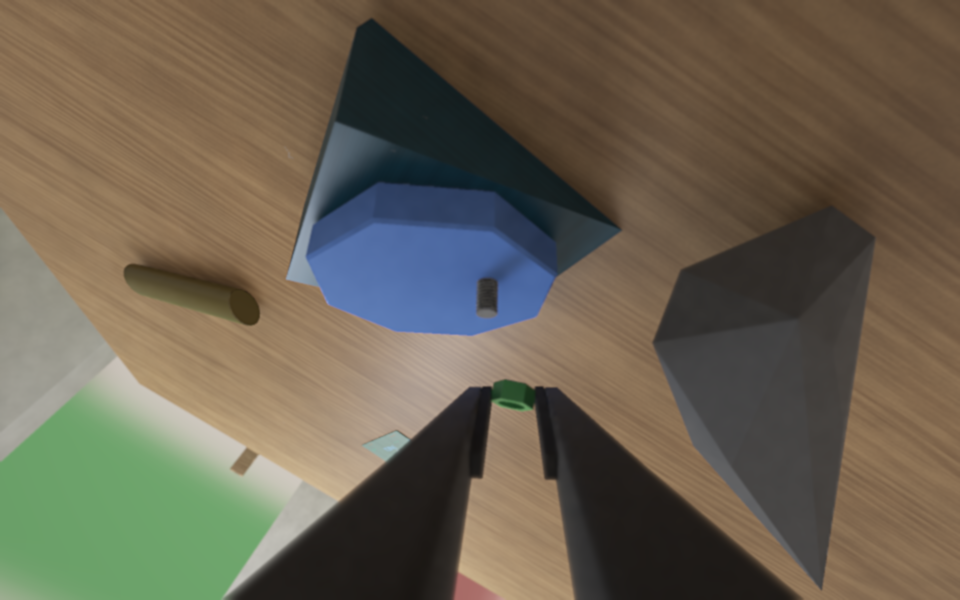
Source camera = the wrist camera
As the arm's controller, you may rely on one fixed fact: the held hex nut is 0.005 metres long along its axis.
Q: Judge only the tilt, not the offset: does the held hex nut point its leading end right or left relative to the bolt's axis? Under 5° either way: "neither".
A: Right
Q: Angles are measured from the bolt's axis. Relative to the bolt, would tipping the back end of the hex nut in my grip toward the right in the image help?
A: Yes
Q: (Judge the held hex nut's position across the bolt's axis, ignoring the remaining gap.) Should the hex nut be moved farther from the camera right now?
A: No
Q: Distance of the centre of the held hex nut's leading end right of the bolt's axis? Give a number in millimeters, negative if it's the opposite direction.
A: 7
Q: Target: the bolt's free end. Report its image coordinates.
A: [486, 314]
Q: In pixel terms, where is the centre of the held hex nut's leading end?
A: [515, 385]
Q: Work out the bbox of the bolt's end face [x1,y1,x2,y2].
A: [475, 309, 497, 318]
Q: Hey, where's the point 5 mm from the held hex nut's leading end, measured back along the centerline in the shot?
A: [511, 404]
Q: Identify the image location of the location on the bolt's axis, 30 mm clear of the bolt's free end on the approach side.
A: [484, 431]
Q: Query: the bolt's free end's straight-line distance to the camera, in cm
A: 12.2 cm
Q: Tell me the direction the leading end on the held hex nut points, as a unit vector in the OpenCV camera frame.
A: [0.21, -0.89, 0.41]
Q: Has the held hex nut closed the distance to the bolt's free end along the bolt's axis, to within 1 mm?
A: No
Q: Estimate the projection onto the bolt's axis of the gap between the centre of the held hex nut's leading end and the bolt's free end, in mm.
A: 18
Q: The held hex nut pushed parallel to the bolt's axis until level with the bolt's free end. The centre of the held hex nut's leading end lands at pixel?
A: [514, 322]
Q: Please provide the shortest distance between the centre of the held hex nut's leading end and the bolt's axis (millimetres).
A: 9
